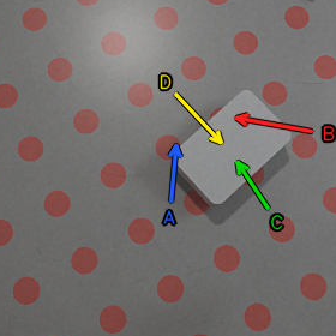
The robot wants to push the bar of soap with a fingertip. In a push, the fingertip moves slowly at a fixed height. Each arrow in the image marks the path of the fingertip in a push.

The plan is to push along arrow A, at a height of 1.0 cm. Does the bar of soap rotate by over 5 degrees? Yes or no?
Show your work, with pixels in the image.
The push goes from (171, 201) to (176, 145).
In the image, it goes mostly up.
The center of mass is at (229, 148).
The push's line passes left of the center of mass.
Pushing up, left of the center of mass, turns it clockwise.
Answer: Yes
